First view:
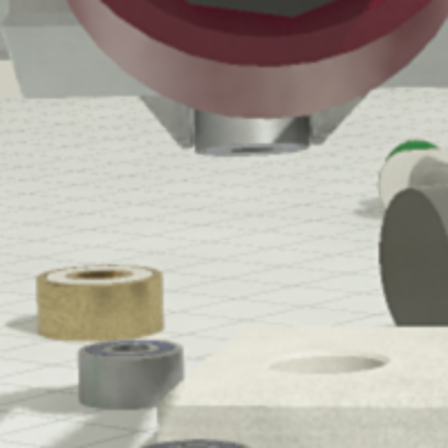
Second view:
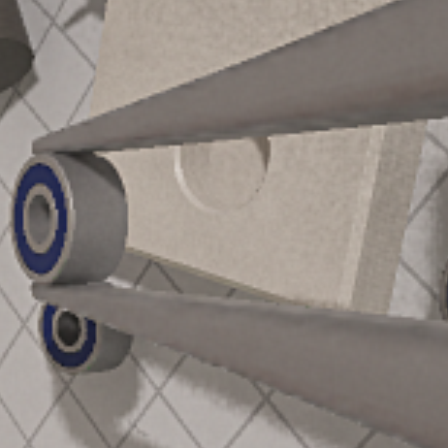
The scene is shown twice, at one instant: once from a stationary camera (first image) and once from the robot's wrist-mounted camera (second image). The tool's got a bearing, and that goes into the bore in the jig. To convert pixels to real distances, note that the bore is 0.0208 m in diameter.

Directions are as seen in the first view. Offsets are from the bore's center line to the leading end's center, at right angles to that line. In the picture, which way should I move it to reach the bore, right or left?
right
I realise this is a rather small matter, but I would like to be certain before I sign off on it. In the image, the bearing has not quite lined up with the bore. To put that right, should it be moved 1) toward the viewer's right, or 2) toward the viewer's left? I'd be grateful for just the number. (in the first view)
1
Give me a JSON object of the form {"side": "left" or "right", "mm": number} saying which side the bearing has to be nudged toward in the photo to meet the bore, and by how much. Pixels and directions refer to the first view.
{"side": "right", "mm": 12}
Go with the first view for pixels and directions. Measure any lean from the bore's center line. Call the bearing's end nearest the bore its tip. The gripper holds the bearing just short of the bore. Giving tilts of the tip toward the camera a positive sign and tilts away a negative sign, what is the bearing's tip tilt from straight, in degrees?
+14°
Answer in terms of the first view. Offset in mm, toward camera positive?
7 mm
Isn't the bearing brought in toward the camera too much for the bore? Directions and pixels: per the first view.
Yes
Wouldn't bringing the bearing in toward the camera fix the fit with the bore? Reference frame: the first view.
No
